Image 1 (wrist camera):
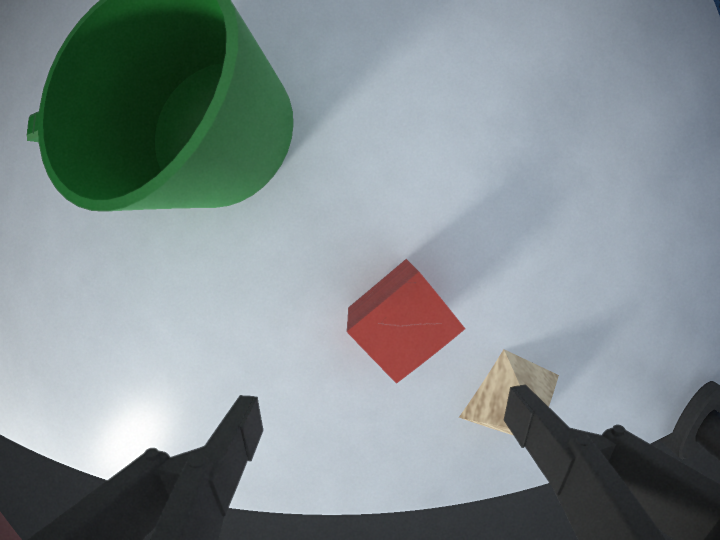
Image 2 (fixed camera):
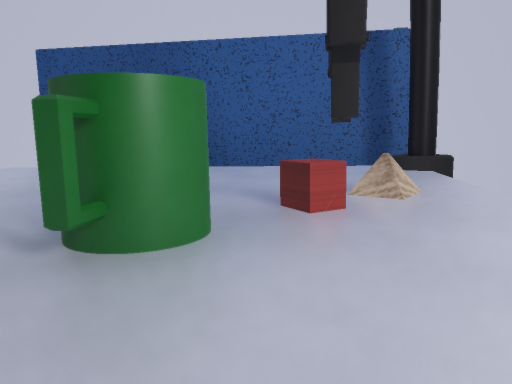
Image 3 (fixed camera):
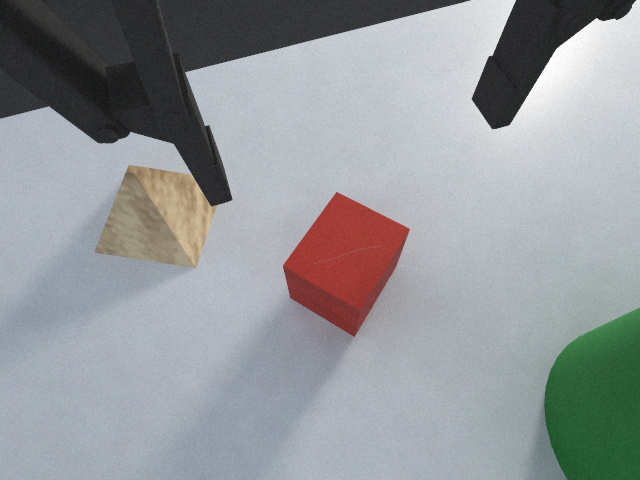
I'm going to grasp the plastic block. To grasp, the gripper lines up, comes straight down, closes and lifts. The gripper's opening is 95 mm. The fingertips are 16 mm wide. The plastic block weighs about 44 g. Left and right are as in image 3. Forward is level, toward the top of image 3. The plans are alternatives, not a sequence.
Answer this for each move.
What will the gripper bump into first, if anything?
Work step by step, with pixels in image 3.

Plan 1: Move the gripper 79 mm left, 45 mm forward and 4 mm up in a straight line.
Path of the gripper's tip: (360, 146) to (155, 54)
Height above the table: 66 mm to 70 mm
Nothing is in the way.
Answer: Nothing

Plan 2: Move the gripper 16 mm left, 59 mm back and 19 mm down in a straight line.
Path of the gripper's tip: (360, 146) to (314, 325)
Height above the table: 66 mm to 47 mm
Nothing is in the way.
Answer: Nothing

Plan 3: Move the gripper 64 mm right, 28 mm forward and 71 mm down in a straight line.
Path of the gripper's tip: (360, 146) to (467, 192)
Height above the table: 66 mm to -4 mm
After 44 mm, a finger hits the plastic block at (320, 214).
Answer: The plastic block
